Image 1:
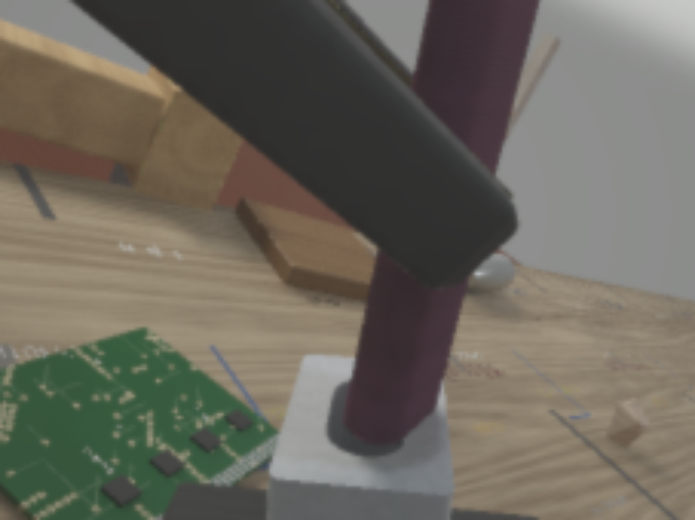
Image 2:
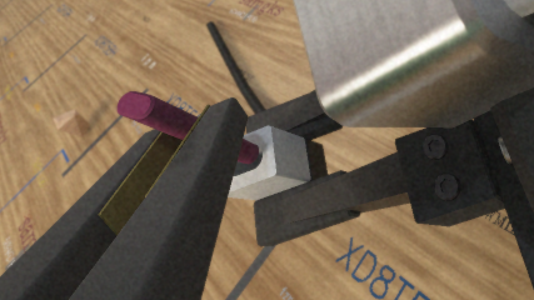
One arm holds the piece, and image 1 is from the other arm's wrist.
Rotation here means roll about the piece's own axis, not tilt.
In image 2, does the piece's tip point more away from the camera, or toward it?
Away
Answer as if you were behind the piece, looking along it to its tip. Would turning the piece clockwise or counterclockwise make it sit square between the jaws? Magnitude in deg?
30° counterclockwise
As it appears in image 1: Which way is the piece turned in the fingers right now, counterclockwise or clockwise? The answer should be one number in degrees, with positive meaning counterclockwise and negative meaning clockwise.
-30
